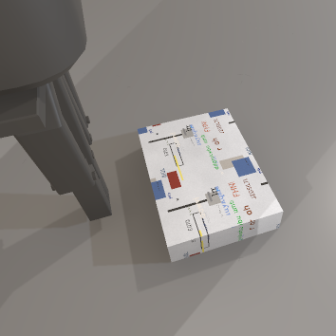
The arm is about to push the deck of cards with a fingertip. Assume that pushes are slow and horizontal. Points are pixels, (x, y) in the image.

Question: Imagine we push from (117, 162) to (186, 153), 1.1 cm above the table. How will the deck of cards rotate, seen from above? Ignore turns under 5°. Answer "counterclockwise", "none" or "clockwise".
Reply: clockwise

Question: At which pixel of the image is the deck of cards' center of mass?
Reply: (203, 175)
